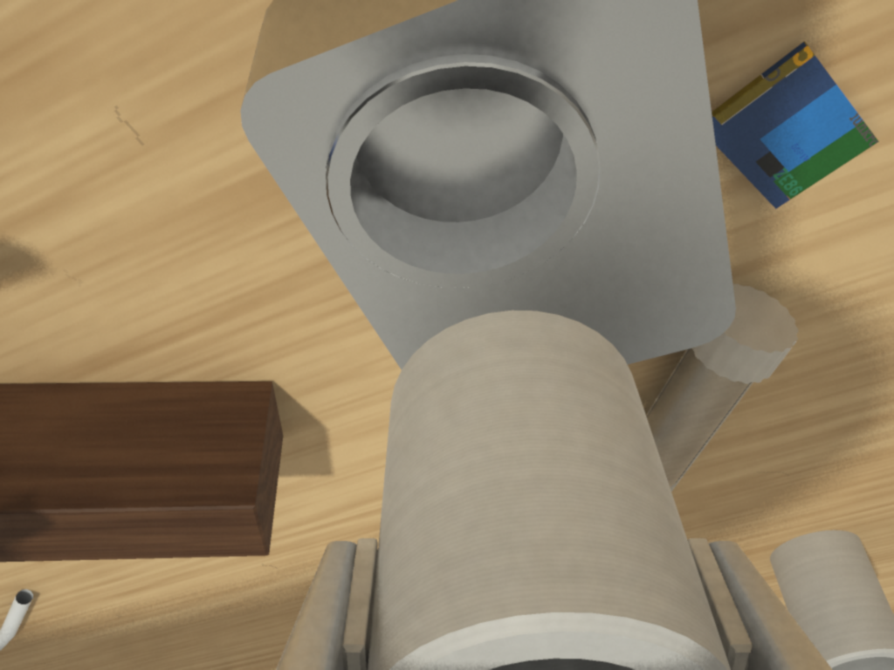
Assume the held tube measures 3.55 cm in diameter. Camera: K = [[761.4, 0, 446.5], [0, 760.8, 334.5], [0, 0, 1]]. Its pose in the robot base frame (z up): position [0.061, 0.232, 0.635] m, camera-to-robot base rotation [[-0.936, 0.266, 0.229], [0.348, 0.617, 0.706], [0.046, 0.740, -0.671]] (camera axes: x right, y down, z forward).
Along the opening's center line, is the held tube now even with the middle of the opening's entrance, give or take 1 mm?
no
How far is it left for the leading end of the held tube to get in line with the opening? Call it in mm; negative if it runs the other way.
3.7
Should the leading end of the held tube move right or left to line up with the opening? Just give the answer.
left
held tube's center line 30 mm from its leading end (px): [533, 587]
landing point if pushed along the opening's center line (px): [490, 235]
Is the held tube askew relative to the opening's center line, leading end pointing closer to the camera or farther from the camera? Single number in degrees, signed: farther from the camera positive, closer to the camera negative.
13
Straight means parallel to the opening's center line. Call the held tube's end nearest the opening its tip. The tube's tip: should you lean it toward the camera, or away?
toward
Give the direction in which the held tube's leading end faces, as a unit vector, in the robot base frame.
[0.04, 0.23, -0.97]
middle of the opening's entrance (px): [463, 191]
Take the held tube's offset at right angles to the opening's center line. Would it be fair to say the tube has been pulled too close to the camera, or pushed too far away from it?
pushed
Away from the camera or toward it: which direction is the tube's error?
Away from the camera.
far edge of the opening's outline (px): [474, 272]
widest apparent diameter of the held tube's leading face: 245 px
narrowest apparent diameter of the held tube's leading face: 186 px
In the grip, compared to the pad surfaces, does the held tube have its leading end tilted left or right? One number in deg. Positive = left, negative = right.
0
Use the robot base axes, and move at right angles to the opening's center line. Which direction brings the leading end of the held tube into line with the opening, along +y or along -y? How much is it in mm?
-y, 11.1 mm
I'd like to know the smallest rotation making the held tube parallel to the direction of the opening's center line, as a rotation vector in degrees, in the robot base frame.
[-13, 2, 0]
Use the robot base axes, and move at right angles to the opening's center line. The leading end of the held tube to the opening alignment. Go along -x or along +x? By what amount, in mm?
+x, 1.2 mm
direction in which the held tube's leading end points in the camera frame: [0.00, -0.57, 0.82]
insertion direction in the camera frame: [-0.05, -0.74, 0.67]
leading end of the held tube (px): [513, 412]
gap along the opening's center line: 39.4 mm
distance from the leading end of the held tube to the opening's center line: 11.1 mm
